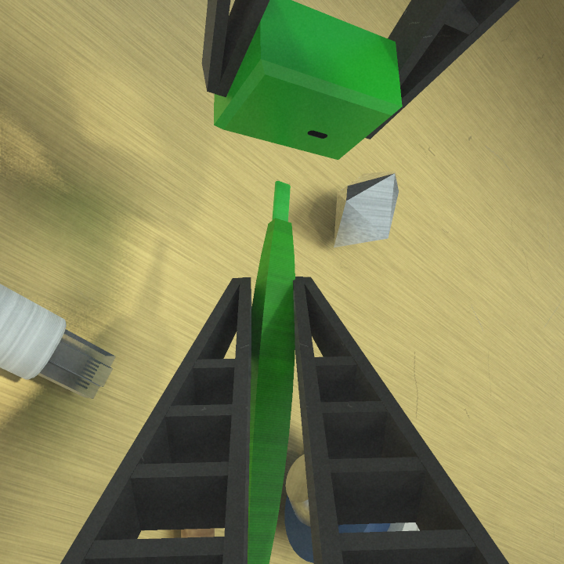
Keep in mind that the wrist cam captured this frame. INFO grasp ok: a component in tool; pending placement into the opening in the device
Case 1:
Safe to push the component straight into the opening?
No. Tilt the component's tail end 5° right and 3° farther from the camera, pivoting on its tip. Move the component 8 mm right and 14 mm closer to the camera. Then push it straight in.

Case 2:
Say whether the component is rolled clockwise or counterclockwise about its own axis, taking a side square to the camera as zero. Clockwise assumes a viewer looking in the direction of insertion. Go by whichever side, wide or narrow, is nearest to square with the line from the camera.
clockwise

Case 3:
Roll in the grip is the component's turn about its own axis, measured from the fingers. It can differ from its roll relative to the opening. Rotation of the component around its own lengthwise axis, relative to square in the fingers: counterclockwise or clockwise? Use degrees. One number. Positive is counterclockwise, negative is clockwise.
-28
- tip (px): (282, 183)
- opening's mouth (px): (317, 134)
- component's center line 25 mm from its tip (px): (275, 287)
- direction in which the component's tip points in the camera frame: [0.07, -0.93, 0.35]
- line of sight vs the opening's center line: 58°
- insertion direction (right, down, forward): [-0.02, -0.95, 0.30]
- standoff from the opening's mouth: 3 mm
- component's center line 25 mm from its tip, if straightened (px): (285, 289)
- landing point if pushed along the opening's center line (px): (282, 171)
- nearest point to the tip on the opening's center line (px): (318, 148)
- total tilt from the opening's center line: 6°
